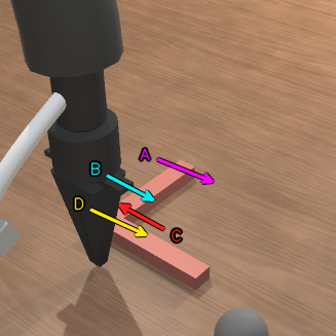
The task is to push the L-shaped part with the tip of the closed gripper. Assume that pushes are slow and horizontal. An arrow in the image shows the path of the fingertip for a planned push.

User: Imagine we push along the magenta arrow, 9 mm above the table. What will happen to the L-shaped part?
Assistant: It slides, and turns clockwise by about 25° (seen from above).
